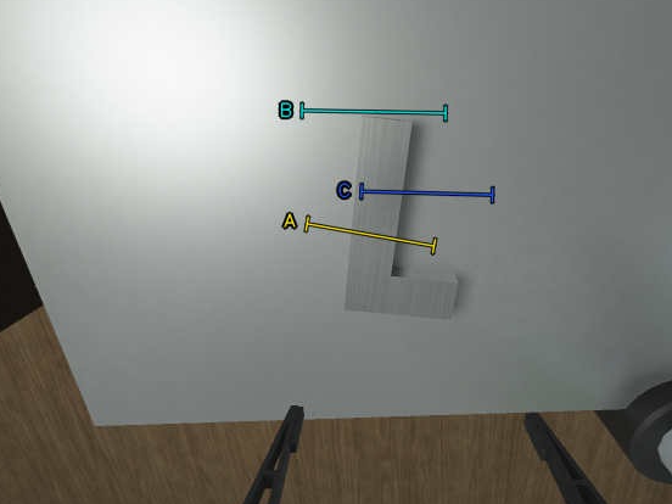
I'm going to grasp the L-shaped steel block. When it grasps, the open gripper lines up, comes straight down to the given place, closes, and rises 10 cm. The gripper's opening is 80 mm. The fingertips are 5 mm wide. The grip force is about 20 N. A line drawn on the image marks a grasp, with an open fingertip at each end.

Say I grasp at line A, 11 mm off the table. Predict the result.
It's held firmly, and lifts cleanly.
